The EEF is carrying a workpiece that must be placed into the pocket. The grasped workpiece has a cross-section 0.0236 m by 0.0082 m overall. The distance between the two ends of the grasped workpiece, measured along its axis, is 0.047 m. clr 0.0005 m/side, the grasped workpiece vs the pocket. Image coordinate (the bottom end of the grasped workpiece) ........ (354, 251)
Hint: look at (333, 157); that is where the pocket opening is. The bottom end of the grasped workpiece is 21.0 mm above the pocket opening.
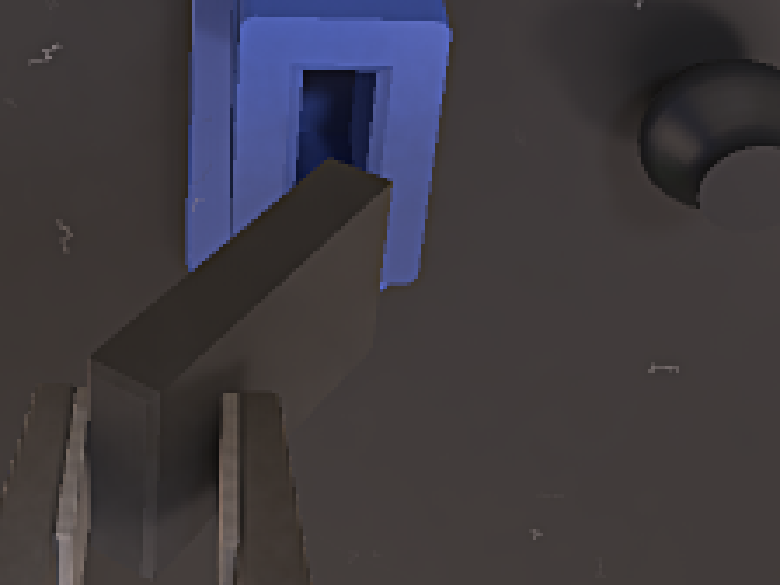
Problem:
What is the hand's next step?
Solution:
Swing the workpiece's back end 31° to the right and 10° further from the camera, pivoting on its tip. Shift the workpiece 1.3 mm to the left and 0.9 mm further from the camera. Then push it straight in.
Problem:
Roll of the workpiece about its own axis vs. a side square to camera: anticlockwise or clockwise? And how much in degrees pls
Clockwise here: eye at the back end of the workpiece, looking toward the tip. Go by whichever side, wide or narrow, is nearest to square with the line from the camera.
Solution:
32° anticlockwise
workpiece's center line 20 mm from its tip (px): (264, 336)
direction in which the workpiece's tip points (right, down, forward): [0.59, -0.39, 0.71]
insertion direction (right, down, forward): [0.06, -0.55, 0.83]
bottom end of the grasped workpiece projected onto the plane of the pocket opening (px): (343, 151)
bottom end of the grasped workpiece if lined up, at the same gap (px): (343, 258)
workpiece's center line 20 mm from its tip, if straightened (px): (366, 369)
